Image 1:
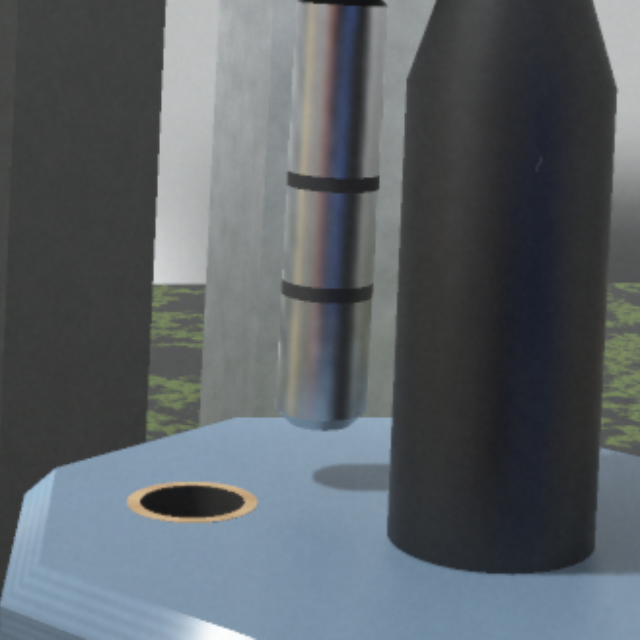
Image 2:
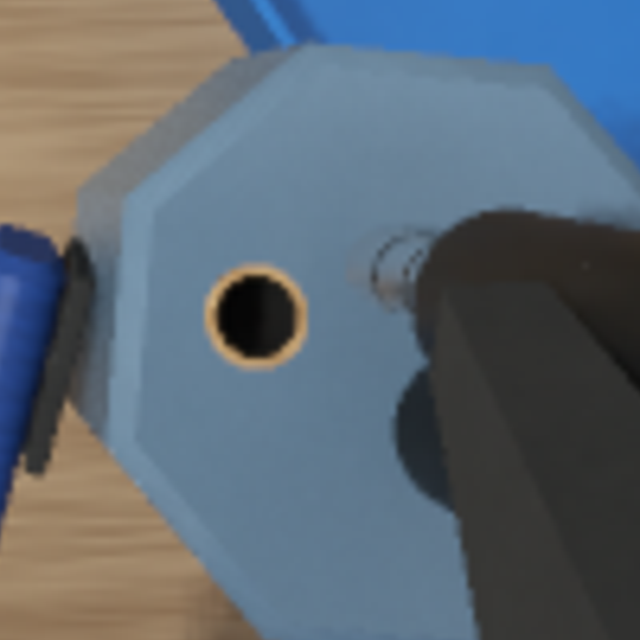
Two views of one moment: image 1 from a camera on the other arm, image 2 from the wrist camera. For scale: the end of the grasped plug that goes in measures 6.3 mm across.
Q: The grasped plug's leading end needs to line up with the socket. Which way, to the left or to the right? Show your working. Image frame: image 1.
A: Tip at [320, 421], socket at [192, 501]
Gap along the axis ≈ 3.9 mm
Pushed straight in, it lands at [317, 477]
Its miss has a component of 123.9 px to the right
Scale that way ≈ 14.79 px/mm
Offset = 123.9 / 14.79 = 8.4 mm
Answer: left
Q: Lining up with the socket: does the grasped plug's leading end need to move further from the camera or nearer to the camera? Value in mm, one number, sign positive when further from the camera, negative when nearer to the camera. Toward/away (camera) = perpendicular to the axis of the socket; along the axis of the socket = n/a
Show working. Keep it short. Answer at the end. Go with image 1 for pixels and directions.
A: Image 1: tip at [320, 421], socket at [192, 501]
Image 2: tip at [381, 266], socket at [256, 316]
Let g be the gap along the axis, d the offset away from image 1's camera, and s the offset to the right in image 1
s ≈ 8.4 mm
In image 1 it looks 5.5 mm out along the axis: 0.95 g + 0.3 d - 0.01 s = 5.5
In image 2 it looks -7.6 mm across the axis (down is positive): -0.98 d - 0.22 s = -7.6
Solving: g = 4.0 mm, d = 5.9 mm
Answer: -5.9
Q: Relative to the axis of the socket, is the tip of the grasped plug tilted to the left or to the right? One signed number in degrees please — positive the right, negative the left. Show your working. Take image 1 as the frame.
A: Tip at [320, 421]
20 mm back along its center line: [335, 135]
If it were straight, that would be at [331, 134]
The difference has a component of 3.5 px to the right
At about 14.46 px/mm, that's 3.5 / 14.46 = 0.2 mm
Its back end leans asin(0.2 / 20) = 1° that way, so its tip points to the left
Answer: -1
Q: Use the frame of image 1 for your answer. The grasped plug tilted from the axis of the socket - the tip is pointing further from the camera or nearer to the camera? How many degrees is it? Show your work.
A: If it were straight, the grasped plug would be seen about 75° from end-on
It's seen about 74° from end-on
Its back end leans 75 - 74 = 1° nearer to the camera, so its tip points further from the camera
Answer: further, 1°
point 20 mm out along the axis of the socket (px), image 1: [204, 198]
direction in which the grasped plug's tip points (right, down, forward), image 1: [-0.06, 1.00, 0.06]
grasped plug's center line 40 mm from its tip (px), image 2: [568, 328]
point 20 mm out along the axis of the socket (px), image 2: [314, 341]
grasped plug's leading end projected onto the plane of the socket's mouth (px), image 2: [367, 263]
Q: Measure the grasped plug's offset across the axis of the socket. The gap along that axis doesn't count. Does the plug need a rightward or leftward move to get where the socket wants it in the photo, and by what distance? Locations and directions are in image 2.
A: Leftward, 9.3 mm
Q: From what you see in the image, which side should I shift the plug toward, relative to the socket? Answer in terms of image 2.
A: The left
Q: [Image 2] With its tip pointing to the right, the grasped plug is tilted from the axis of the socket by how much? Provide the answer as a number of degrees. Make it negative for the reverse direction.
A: 0
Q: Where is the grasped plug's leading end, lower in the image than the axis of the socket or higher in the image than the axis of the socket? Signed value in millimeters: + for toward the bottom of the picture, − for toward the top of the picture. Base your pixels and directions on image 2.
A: -4.3
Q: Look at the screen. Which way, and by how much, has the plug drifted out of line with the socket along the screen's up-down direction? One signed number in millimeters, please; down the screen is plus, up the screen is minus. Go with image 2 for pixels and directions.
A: -4.3 mm
